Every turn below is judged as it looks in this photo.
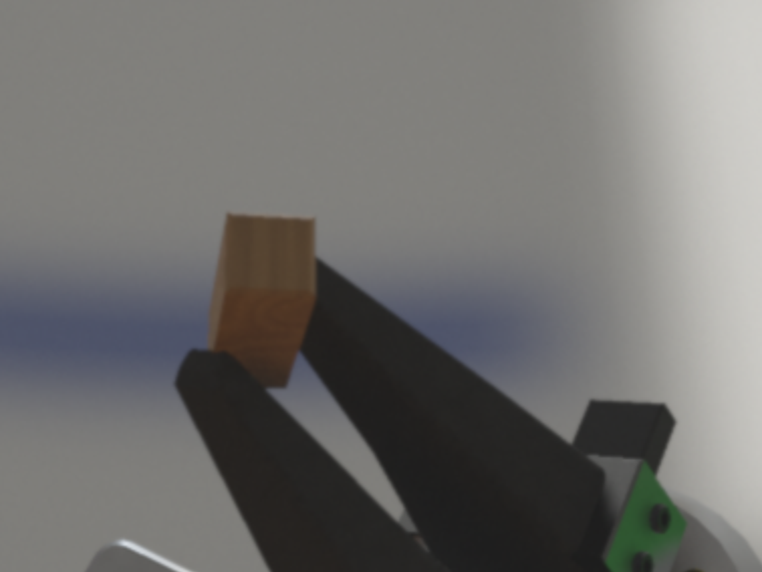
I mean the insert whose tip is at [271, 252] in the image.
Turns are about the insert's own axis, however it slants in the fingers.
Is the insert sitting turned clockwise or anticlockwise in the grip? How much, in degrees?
Anticlockwise, 27 degrees
